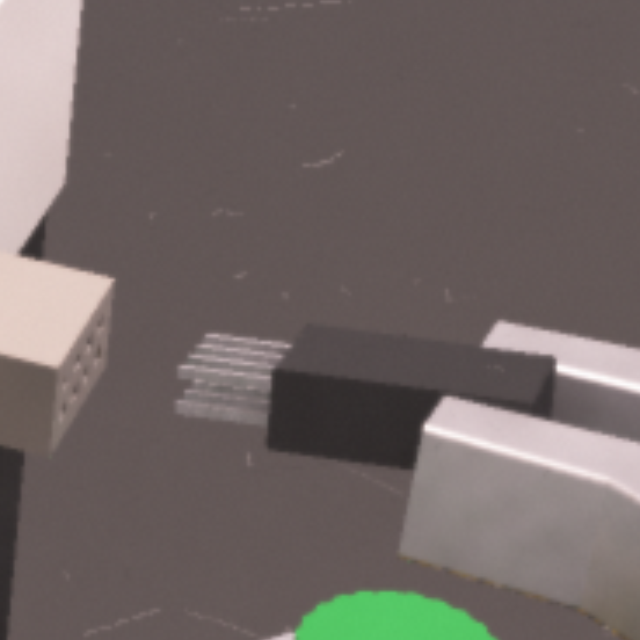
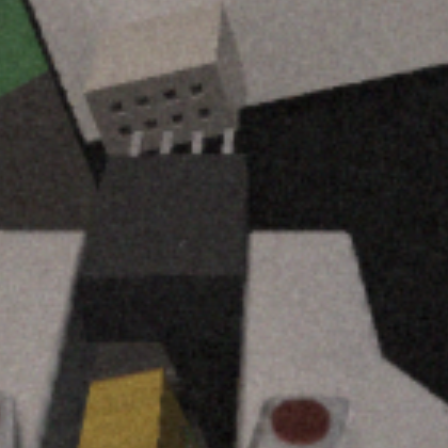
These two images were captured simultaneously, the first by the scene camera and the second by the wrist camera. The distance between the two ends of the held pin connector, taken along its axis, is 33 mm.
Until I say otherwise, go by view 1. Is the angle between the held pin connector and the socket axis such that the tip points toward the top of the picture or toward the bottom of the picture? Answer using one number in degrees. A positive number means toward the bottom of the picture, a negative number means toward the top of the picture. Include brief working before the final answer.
Tip at (191, 372)
20 mm back along its center line: (400, 401)
If it were straight, that would be at (396, 423)
The difference has a component of 22.4 px toward the top of the picture
At about 10.71 px/mm, that's 22.4 / 10.71 = 2.1 mm
Its rear end leans asin(2.1 / 20) = 6° that way, so its tip points toward the bottom of the picture
=> 6
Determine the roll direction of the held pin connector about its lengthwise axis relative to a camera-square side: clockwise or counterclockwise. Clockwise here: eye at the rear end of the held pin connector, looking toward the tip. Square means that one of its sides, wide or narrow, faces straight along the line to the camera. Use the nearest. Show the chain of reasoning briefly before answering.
Across its tip, its midline runs from (189, 395) to (192, 350)
Square to the camera, that would run from (187, 396) to (194, 349)
So it's rolled about 18° counterclockwise
=> Counterclockwise
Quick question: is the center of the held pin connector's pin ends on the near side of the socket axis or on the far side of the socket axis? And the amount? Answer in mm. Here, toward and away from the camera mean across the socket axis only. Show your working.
View 1: tip at (191, 372), socket at (82, 367)
View 2: tip at (184, 148), socket at (160, 111)
Let g be the gap along the axis, d the offset away from view 1's camera, and s the offset downward in view 1
s ≈ -2.0 mm
In view 1 it looks 10.1 mm out along the axis: 0.98 g + 0.22 d = 10.1
In view 2 it looks 3.6 mm across the axis (right is positive): 0.99 d - 0.12 s = 3.6
Solving: g = 9.5 mm, d = 3.4 mm
=> 3.4 mm to the far side
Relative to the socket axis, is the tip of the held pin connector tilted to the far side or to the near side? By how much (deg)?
1° to the far side
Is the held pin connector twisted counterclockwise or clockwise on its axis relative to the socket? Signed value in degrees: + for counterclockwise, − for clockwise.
-14
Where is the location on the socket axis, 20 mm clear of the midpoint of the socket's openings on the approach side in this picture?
(285, 417)
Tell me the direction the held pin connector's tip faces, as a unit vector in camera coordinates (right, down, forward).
[-0.94, -0.14, 0.31]
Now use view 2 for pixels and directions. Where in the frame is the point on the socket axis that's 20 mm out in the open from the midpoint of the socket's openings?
(142, 204)
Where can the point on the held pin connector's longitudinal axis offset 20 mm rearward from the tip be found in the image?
(172, 236)
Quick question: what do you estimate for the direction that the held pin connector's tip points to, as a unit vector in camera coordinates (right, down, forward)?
[-0.02, -0.46, 0.89]
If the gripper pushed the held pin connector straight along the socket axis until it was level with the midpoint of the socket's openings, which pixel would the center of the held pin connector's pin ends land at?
(190, 106)
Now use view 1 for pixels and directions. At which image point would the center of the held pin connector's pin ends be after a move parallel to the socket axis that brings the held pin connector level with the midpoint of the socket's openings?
(94, 349)
